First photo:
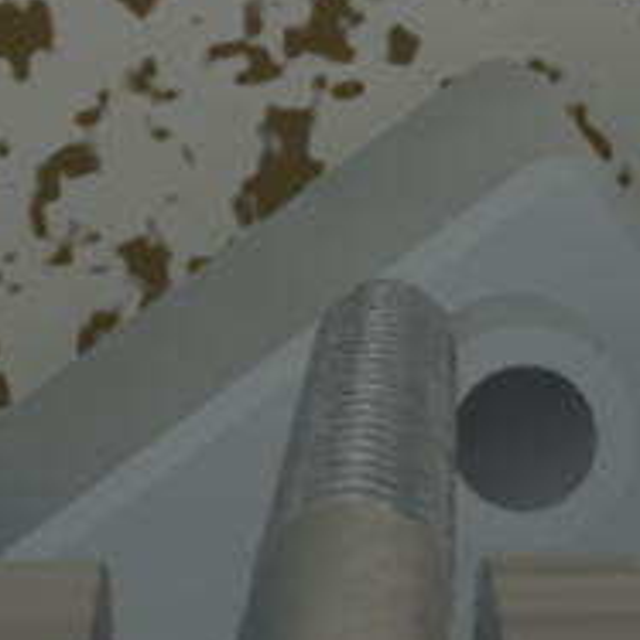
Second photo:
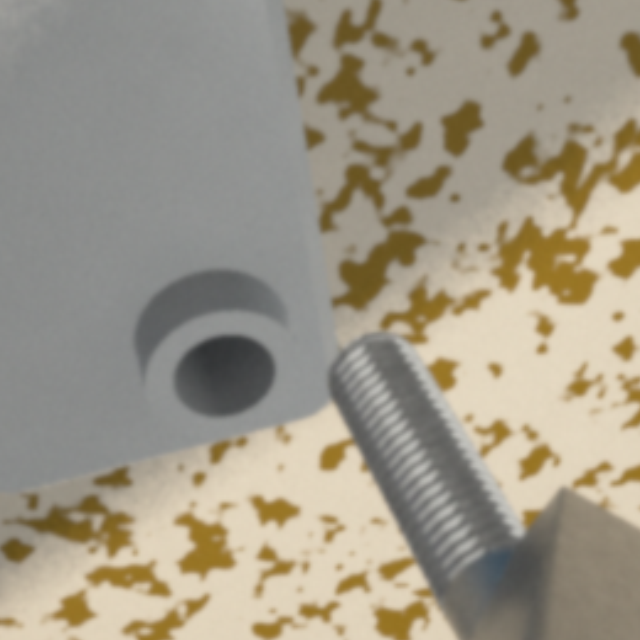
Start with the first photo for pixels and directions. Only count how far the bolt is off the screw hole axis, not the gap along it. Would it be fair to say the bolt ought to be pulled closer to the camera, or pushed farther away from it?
pushed

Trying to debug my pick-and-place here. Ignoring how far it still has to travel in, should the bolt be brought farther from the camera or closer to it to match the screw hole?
Farther

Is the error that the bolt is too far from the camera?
No

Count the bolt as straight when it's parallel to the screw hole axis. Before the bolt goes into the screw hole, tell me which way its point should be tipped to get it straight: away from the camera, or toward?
Toward

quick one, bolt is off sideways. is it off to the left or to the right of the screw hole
to the left

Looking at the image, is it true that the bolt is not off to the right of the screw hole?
Yes

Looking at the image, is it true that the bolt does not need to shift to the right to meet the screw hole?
No

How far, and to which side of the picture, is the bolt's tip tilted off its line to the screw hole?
5° to the right
